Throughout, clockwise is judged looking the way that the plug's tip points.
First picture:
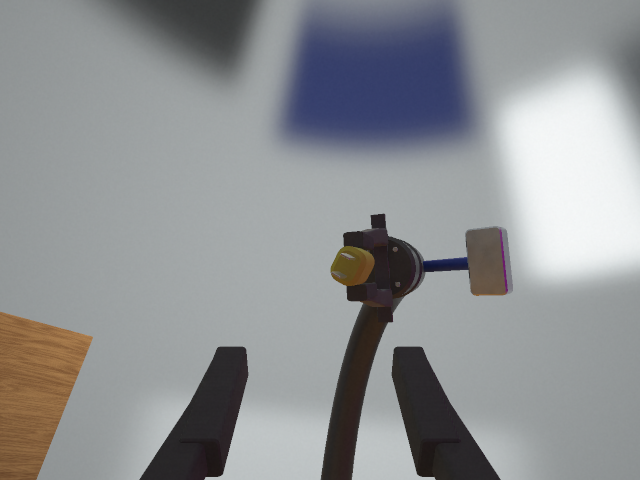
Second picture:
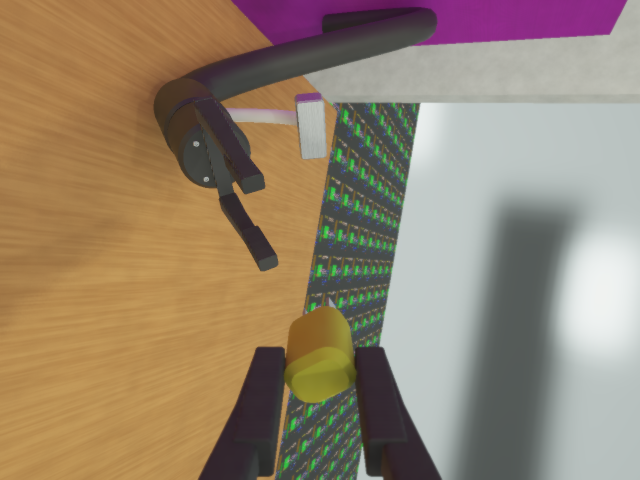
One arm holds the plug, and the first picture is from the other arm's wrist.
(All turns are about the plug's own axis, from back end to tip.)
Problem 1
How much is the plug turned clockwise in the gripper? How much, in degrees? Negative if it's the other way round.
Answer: -31
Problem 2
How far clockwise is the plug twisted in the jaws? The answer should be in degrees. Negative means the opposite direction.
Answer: -31
